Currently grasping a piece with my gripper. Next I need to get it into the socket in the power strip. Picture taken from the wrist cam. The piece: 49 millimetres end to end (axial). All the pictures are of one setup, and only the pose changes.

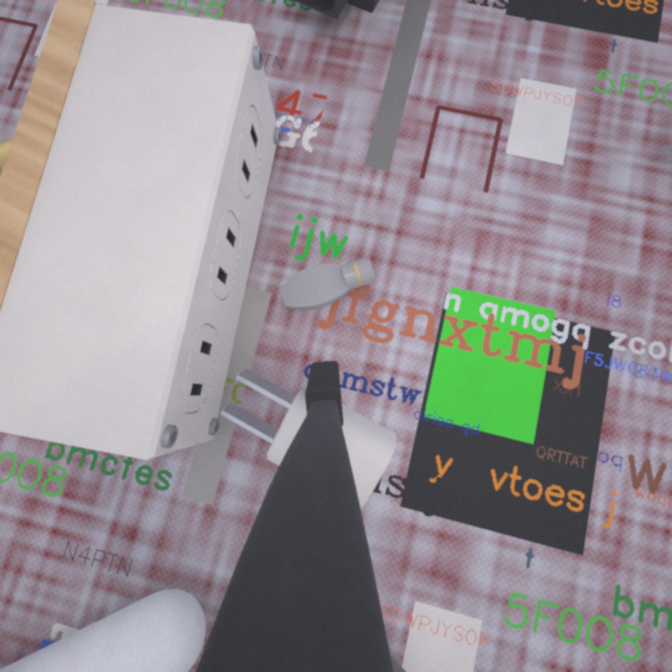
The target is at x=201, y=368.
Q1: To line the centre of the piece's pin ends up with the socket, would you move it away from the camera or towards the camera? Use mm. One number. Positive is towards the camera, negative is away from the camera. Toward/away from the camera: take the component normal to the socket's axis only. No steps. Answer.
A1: 2.2
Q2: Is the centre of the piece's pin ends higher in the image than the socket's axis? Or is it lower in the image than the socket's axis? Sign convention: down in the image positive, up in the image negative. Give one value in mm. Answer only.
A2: 4.8
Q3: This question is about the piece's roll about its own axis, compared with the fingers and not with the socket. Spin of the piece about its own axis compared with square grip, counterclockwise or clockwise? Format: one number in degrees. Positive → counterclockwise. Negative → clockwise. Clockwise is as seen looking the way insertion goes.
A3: 0
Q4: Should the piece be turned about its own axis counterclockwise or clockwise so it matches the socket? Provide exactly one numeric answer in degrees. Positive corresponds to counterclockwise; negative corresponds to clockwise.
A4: -23

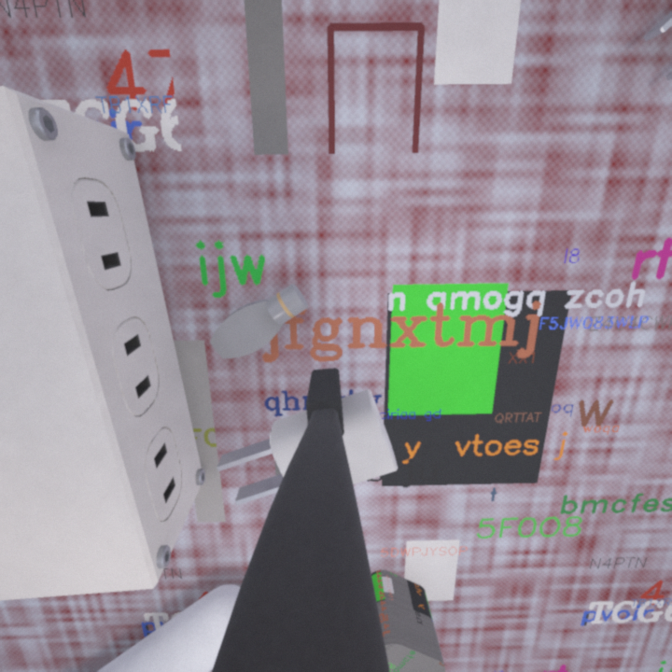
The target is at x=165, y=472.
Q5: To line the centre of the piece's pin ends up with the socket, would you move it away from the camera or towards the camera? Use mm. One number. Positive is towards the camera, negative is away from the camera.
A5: -1.5
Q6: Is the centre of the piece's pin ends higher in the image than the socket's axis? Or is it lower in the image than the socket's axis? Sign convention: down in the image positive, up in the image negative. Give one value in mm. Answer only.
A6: 3.6
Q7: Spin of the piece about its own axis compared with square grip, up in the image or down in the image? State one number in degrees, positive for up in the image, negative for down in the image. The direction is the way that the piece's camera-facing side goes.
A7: -7
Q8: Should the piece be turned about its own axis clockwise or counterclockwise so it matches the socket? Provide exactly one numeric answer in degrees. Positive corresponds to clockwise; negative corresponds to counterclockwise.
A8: -1

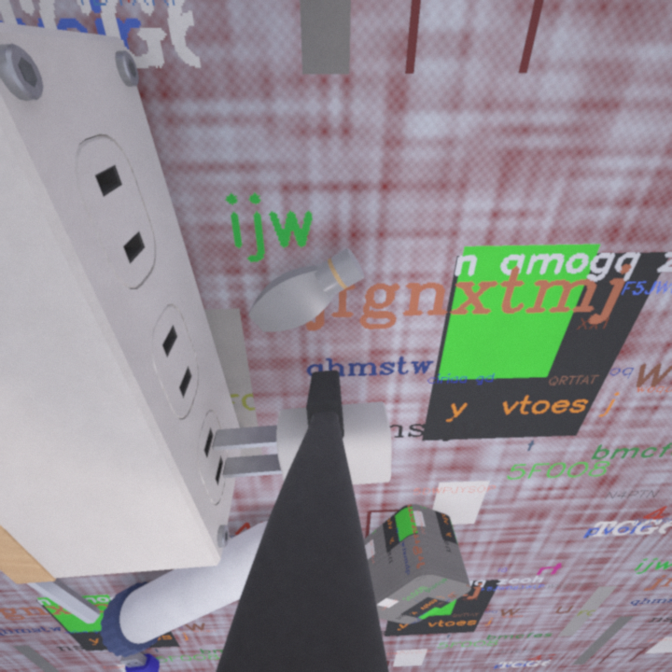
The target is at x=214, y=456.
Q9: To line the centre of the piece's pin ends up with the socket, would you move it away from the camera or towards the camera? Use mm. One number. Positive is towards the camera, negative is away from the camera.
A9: 0.3
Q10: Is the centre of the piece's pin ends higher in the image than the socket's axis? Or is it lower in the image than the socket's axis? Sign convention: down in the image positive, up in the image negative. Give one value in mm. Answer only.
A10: -0.6
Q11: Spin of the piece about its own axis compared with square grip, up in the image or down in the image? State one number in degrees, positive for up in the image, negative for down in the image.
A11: -25
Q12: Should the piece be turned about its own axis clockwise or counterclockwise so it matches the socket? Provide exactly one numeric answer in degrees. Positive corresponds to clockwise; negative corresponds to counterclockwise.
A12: 0

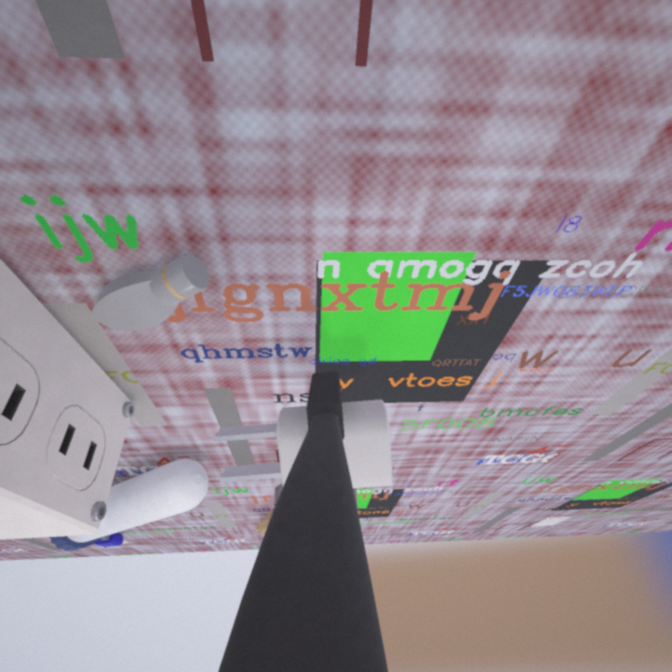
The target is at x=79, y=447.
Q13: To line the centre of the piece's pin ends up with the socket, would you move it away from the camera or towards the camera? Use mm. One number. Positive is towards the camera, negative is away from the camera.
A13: -1.9
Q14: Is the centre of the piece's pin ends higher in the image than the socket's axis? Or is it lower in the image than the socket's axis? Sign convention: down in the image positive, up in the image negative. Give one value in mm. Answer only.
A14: 4.2
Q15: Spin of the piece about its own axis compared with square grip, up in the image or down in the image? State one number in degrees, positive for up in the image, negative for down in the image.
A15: 0
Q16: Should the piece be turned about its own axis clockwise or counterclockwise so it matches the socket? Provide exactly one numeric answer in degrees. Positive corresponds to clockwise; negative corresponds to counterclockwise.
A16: -42

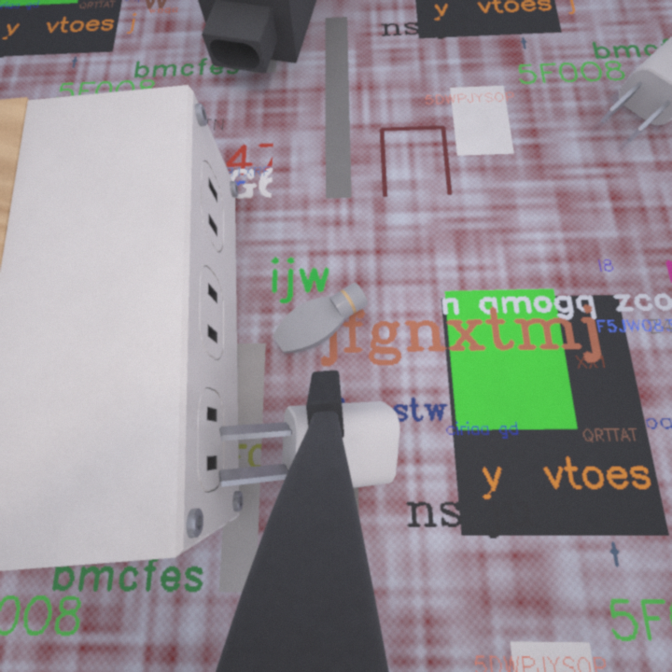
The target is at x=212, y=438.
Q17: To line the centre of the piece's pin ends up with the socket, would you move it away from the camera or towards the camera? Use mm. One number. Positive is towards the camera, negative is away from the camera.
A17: 0.0
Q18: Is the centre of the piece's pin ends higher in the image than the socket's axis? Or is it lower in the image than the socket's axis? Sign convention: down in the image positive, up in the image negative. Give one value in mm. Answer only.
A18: 4.8
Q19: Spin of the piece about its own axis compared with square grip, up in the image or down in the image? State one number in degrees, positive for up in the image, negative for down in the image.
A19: -1
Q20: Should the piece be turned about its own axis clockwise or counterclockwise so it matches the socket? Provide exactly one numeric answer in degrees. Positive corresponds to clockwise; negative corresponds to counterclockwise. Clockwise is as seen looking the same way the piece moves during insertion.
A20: 26

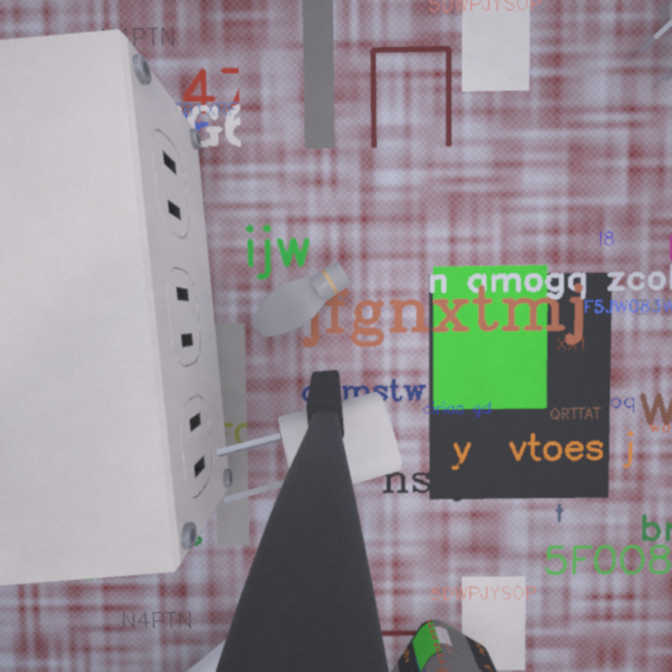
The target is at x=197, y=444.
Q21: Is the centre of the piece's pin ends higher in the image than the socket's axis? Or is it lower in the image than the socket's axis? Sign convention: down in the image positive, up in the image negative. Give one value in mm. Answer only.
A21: 9.2
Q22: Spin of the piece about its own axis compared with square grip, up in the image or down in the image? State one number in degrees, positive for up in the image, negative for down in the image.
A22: 31
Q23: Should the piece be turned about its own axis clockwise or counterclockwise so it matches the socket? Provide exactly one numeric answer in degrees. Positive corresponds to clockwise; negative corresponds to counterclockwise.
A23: -23

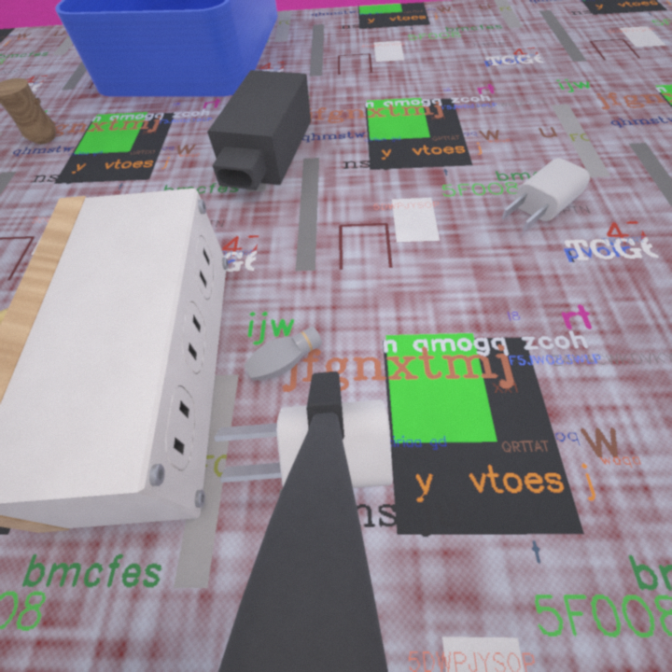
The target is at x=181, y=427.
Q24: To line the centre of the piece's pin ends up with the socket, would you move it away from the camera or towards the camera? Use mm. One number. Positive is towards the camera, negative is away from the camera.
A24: -13.9
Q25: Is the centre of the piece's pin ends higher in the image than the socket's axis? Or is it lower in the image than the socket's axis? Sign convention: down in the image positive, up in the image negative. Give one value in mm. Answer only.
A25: 9.3
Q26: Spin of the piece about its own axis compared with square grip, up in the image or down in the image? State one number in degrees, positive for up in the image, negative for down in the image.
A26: 0
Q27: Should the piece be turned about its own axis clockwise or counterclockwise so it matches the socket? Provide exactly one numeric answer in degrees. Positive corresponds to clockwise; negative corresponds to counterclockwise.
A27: 42

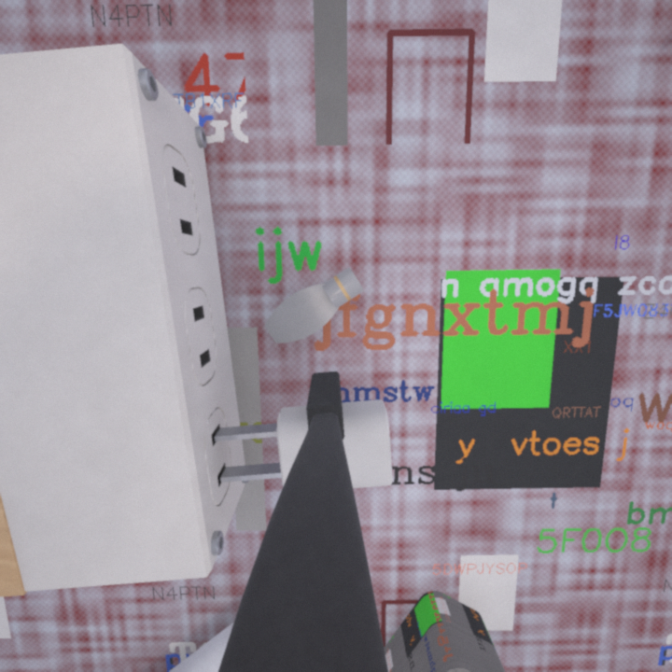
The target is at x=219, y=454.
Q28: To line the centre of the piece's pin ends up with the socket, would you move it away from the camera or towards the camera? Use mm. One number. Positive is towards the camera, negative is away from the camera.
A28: 0.0
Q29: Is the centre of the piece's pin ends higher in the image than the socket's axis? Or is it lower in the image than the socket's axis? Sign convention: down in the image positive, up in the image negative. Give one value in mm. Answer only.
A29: 0.0
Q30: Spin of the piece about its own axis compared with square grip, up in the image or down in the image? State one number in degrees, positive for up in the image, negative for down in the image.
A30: 0
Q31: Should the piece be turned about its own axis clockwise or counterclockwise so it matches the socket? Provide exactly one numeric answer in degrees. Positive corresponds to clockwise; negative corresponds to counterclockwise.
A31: 0
